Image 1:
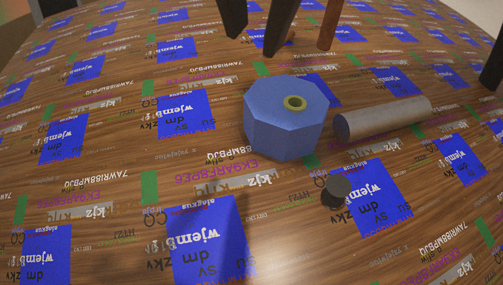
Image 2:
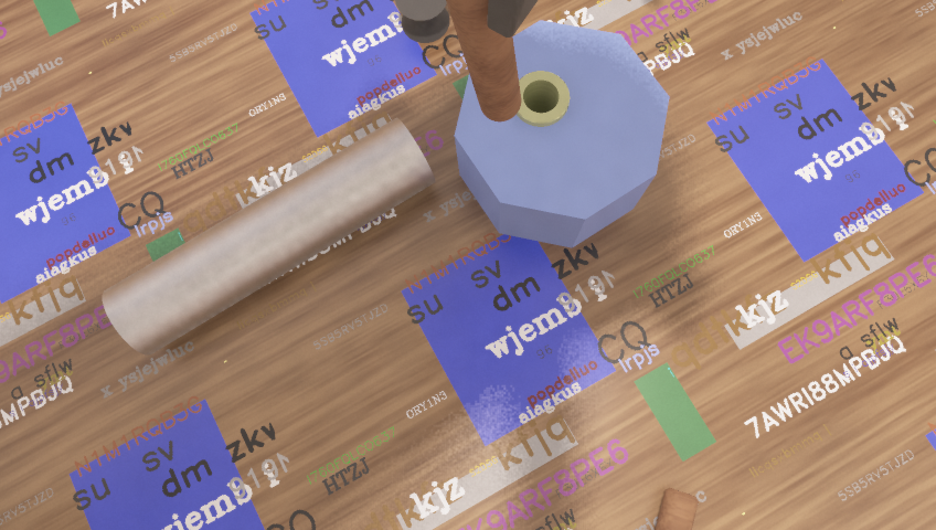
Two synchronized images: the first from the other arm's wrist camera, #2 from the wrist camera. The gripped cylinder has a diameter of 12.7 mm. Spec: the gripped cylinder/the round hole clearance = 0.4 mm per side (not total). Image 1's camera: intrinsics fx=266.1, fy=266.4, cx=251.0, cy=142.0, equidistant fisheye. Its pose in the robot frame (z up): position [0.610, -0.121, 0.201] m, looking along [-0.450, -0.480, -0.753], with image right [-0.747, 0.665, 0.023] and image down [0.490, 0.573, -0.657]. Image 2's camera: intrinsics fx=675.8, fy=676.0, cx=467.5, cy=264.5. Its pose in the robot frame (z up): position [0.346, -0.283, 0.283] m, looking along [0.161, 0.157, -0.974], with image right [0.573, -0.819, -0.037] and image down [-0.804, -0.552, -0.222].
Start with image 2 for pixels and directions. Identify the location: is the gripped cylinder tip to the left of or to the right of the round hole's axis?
Left
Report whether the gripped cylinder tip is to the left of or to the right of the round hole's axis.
Left
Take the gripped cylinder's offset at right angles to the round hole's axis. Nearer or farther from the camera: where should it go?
farther
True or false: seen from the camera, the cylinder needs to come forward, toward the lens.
False
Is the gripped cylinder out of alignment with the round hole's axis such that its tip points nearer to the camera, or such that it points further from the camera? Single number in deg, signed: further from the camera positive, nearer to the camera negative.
7
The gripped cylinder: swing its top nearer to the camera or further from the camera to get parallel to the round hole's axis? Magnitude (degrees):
Further, 7°
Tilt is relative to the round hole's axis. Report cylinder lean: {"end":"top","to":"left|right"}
{"end":"top","to":"left"}
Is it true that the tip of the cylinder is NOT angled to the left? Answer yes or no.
yes
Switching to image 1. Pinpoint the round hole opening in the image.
(295, 102)
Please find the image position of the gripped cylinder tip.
(322, 48)
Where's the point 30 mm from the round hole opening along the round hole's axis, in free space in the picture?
(300, 75)
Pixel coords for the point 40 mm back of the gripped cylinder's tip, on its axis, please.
(334, 6)
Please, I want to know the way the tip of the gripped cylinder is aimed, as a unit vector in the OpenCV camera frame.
[-0.14, 0.72, 0.68]
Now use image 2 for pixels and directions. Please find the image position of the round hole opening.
(541, 96)
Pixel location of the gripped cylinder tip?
(500, 103)
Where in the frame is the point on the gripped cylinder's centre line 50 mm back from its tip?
(483, 29)
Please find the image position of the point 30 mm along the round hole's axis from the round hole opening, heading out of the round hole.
(547, 54)
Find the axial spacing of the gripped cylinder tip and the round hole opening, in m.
0.0459 m
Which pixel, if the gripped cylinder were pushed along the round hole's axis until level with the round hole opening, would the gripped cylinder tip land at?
(499, 159)
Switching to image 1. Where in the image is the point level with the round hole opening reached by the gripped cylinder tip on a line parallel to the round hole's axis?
(314, 89)
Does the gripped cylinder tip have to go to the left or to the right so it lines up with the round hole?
Left
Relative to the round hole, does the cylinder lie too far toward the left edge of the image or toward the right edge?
It lies too far toward the right edge.
